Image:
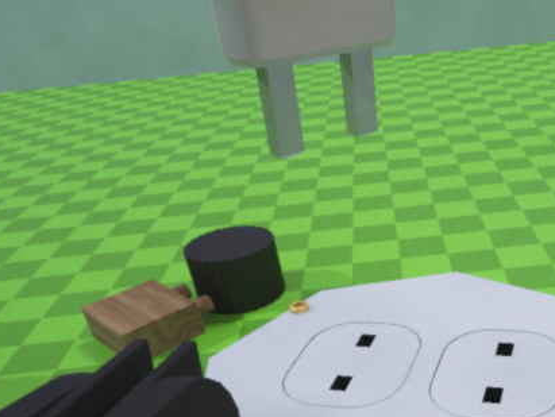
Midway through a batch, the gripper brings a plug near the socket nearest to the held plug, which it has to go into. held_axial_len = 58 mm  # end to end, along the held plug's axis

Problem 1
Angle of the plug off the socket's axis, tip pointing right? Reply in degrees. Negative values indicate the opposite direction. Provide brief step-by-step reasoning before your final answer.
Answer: Tip at x=327, y=144
20 mm back along its center line: x=314, y=44
If it were straight, that would be at x=310, y=45
The difference has a component of 4.1 px right
At about 4.8 px/mm, that's 4.1 / 4.8 = 0.9 mm
Its tail end leans asin(0.9 / 20) = 3° that way, so its tip points left
So: -3

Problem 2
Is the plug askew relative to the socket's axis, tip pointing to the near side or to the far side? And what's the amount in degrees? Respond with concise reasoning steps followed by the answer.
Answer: If it were straight, the plug would be seen about 76° from end-on
It's seen about 76° from end-on
Its tail end leans 76 - 76 = 0°
So: 0°

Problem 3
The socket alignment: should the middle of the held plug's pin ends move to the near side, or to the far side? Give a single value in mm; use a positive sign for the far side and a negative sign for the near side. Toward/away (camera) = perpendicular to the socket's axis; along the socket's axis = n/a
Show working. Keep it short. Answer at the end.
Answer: Tip at x=327, y=144, socket at x=354, y=360
Gap along the axis ≈ 59.4 mm
Pushed straight in, it lands at x=362, y=361
Its miss has a component of 1.6 px to the near side
Scale that way ≈ 1.89 px/mm
Offset = 1.6 / 1.89 = 0.8 mm
So: +0.8

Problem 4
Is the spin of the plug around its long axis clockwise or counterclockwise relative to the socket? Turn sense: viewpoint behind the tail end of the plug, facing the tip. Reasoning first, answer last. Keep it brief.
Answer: Across its tip, its midline runs from x=276, y=158 to x=372, y=131
Matched to the socket, that would run from x=303, y=162 to x=347, y=128
So it's rolled about 30° clockwise
So: clockwise

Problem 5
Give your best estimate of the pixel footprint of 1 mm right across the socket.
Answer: 3.5
